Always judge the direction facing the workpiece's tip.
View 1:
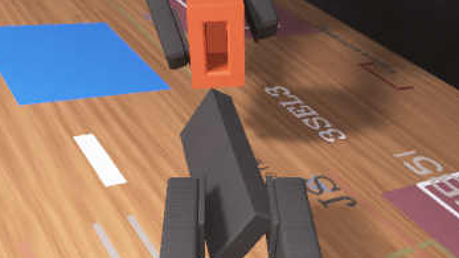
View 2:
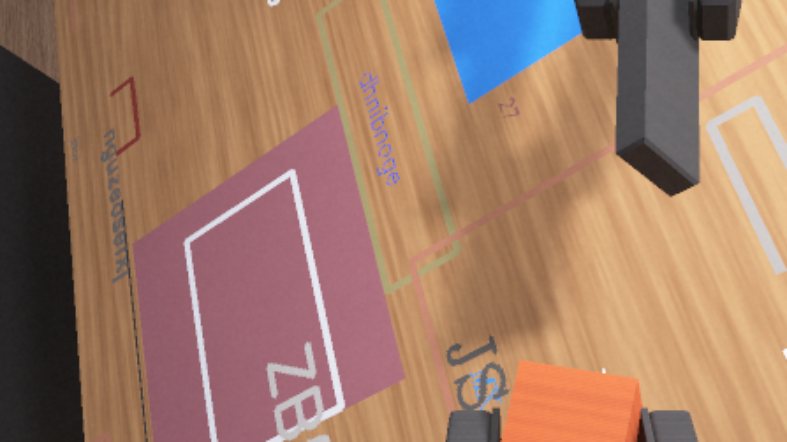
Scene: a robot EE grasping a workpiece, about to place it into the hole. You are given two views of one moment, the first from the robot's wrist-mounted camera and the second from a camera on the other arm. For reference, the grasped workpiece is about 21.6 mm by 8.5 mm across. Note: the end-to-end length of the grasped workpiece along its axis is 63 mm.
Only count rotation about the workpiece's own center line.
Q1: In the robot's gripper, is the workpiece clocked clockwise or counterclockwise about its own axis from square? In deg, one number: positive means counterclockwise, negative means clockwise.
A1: 32

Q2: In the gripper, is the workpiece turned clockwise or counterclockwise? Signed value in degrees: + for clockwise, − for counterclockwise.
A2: -32
